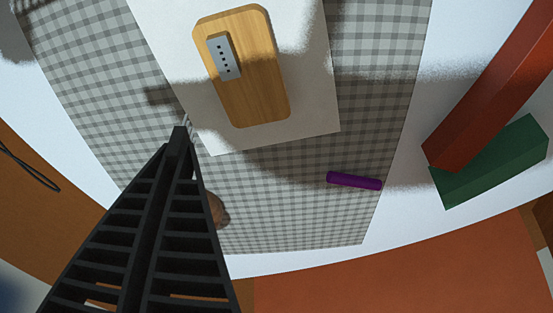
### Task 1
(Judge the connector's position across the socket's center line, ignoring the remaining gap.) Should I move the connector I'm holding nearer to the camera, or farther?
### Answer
I should move it nearer.

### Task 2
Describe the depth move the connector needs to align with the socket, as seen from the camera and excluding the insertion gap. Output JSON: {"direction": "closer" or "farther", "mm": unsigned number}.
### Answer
{"direction": "closer", "mm": 9}

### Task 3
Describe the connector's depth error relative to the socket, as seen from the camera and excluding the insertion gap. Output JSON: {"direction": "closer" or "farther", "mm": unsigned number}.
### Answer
{"direction": "farther", "mm": 9}

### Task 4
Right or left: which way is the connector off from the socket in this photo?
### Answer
It's off to the left.

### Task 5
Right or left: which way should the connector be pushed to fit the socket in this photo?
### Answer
It should be pushed to the right.

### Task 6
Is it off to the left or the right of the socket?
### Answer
left

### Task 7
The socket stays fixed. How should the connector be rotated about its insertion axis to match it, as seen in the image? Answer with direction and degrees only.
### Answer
counterclockwise 13 degrees

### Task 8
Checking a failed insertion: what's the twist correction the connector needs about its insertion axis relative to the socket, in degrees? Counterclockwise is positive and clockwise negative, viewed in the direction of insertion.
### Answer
13°

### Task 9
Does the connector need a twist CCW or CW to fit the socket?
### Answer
It needs a 13° twist CCW.
